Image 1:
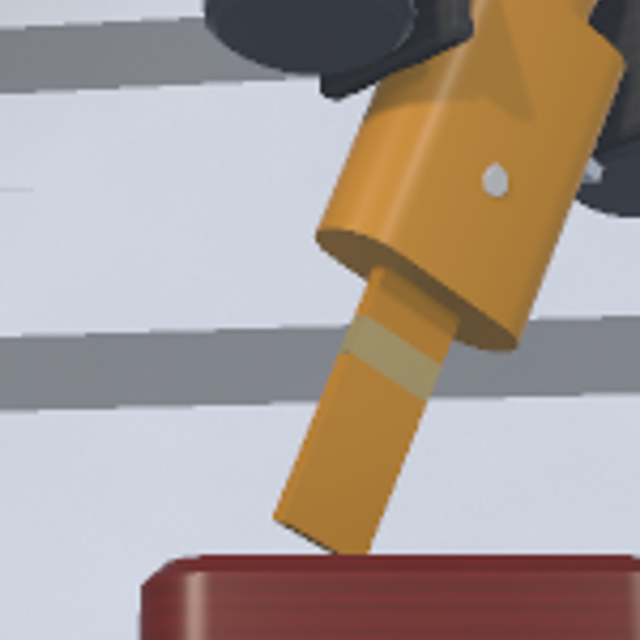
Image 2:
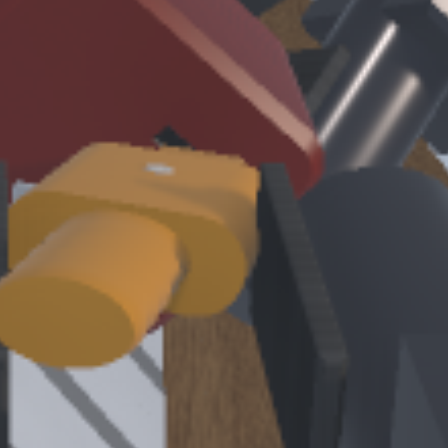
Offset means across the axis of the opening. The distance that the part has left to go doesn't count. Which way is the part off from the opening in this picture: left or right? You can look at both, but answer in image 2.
right
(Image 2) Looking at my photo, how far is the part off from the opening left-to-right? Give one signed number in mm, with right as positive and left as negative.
+1 mm
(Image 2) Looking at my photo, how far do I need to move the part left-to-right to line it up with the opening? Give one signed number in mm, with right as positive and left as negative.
-1 mm
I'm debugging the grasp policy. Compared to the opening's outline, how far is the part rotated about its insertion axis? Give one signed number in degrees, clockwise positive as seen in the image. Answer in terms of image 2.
-38°
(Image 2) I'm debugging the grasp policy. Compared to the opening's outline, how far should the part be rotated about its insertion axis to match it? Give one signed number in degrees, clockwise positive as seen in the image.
38°
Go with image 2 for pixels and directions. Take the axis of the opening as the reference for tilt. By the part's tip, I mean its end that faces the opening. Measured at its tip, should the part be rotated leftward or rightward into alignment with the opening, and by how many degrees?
Leftward, 10°
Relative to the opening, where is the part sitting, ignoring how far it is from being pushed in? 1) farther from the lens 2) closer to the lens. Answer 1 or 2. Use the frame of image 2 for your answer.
2
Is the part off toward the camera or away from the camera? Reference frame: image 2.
toward the camera
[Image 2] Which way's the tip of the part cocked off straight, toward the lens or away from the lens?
Away
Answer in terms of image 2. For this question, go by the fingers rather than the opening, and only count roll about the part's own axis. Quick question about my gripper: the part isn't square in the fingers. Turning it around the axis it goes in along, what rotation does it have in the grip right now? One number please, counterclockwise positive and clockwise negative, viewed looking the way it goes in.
-6°
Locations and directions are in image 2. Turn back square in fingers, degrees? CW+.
-6°
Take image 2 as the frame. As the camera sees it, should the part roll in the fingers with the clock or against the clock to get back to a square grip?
against the clock
